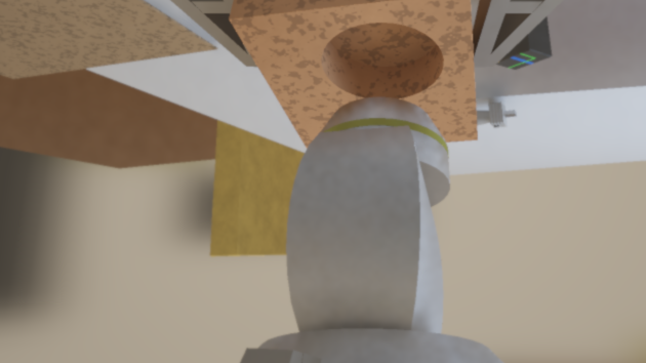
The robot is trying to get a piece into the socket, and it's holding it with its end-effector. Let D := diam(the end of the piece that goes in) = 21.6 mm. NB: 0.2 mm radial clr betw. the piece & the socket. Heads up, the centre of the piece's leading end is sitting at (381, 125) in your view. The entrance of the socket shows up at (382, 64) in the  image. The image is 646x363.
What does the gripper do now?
It's lined up and straight, so slide it straight in.
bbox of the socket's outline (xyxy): [321, 22, 443, 99]
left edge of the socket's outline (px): (321, 63)
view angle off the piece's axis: 58 degrees
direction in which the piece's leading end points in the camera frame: [0.02, -0.83, 0.56]
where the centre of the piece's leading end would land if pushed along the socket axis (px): (382, 64)
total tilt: 0 degrees
